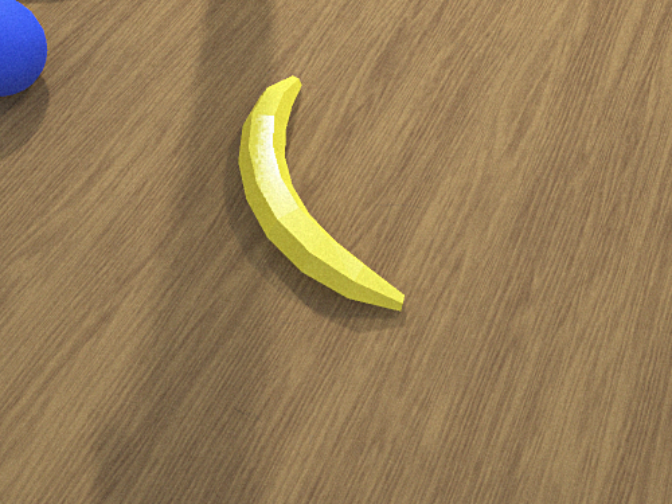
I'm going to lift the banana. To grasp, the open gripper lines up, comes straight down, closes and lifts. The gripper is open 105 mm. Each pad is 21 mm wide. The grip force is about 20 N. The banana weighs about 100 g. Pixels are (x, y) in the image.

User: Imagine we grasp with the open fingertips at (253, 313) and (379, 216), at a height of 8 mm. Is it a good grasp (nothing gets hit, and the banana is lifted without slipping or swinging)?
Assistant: Yes.
